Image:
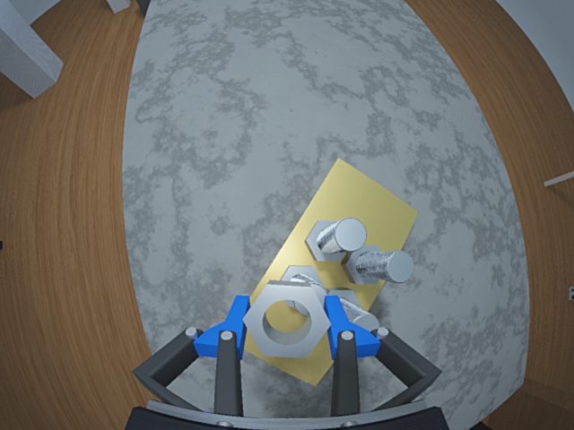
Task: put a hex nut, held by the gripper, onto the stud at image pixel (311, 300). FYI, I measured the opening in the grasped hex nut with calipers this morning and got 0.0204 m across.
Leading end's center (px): (286, 313)
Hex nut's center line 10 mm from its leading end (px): (286, 318)
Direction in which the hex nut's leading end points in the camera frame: [0.00, 0.16, 0.99]
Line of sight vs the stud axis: 14°

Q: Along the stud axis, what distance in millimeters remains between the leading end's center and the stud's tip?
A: Hard to tell from nearly end-on: probably 11 to 25 mm. A look from the side would help.
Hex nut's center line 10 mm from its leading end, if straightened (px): (287, 318)
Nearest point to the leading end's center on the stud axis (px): (315, 305)

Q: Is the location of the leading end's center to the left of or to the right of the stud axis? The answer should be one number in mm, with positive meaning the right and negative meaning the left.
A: -13.6

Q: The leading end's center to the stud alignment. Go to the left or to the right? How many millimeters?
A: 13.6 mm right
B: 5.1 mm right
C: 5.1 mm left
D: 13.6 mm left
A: A

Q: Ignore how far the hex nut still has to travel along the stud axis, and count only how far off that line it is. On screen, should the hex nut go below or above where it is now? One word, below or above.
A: above

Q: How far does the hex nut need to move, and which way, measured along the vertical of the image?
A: 3.5 mm toward the top
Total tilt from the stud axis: 2°
